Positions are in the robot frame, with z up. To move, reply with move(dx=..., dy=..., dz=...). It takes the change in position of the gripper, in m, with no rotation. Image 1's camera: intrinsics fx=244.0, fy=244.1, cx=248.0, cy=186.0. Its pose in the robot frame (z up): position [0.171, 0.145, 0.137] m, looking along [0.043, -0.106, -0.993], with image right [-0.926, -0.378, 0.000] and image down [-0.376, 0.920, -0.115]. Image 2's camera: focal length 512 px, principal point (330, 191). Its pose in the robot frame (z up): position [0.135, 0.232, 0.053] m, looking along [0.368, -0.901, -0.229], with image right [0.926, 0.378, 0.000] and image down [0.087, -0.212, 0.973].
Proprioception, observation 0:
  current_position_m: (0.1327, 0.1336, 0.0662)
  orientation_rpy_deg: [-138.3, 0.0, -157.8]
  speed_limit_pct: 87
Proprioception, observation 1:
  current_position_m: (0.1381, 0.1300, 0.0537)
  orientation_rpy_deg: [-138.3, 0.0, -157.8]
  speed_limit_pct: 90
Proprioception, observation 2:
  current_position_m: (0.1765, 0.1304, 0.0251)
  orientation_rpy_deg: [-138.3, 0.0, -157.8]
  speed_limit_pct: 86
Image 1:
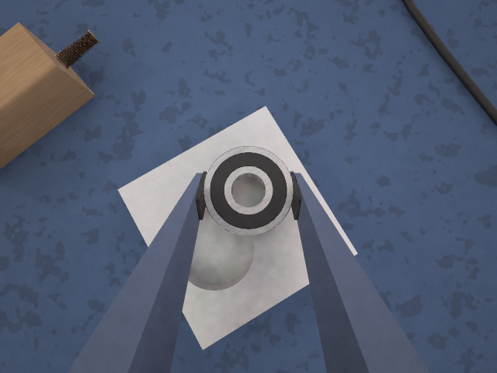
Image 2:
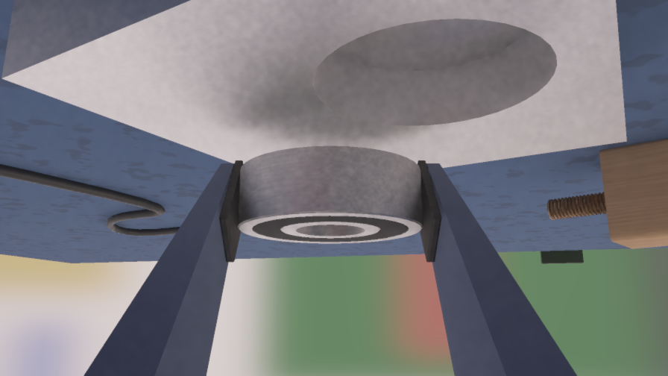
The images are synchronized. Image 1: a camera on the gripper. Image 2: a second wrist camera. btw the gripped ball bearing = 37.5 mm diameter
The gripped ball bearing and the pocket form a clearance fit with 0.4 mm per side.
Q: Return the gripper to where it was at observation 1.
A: move(dx=-0.0384, dy=-0.0004, dz=0.0286)
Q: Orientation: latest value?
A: [-138.3, 0.0, -157.8]
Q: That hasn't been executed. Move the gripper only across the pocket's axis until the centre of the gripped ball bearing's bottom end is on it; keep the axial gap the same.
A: move(dx=0.0050, dy=0.0308, dz=0.0000)
